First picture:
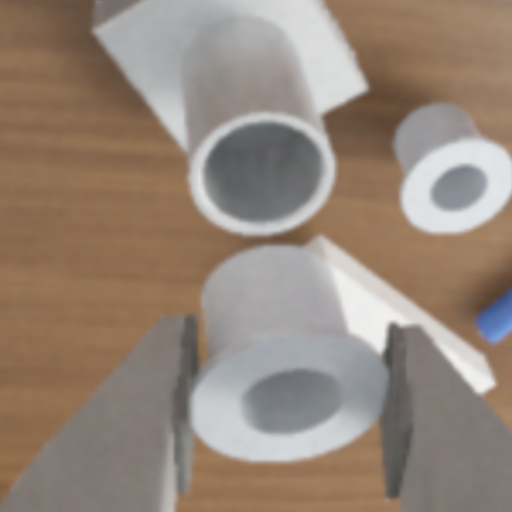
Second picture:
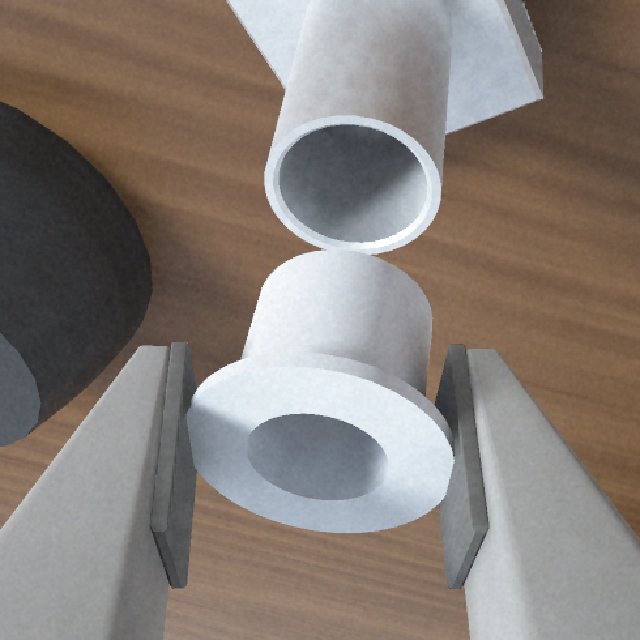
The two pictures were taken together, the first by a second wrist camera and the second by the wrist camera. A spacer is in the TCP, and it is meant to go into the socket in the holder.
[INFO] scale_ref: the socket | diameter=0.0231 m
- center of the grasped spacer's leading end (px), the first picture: (269, 295)
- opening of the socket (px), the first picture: (262, 176)
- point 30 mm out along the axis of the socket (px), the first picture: (283, 278)
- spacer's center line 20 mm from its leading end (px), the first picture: (288, 389)
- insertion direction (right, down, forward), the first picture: [-0.14, -0.61, 0.78]
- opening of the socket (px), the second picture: (351, 191)
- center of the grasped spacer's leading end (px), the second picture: (344, 318)
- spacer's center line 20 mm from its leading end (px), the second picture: (320, 440)
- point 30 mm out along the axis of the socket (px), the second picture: (327, 341)
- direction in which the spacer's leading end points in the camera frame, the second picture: [0.15, -0.75, 0.64]
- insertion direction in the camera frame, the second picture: [0.13, -0.81, 0.57]
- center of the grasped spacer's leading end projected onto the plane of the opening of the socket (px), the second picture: (366, 171)
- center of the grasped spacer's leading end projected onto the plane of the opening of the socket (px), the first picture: (251, 195)
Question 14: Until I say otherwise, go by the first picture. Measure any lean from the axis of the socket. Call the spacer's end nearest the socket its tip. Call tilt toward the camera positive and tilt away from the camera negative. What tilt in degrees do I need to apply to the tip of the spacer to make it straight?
-5.1°
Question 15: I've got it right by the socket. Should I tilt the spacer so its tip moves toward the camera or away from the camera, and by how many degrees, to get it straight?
Tip away from the camera, 5.1°
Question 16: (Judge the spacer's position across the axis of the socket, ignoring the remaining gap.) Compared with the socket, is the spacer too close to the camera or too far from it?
Too far
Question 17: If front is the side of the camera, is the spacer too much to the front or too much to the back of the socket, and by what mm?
Too much to the back, 3.7 mm.
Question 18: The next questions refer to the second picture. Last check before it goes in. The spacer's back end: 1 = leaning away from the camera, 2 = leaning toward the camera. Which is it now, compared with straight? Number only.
2
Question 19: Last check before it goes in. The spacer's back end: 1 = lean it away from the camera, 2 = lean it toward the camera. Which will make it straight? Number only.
1
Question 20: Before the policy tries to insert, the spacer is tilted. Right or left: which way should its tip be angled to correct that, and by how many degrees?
Left, 1.9 degrees
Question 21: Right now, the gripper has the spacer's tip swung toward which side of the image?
Right
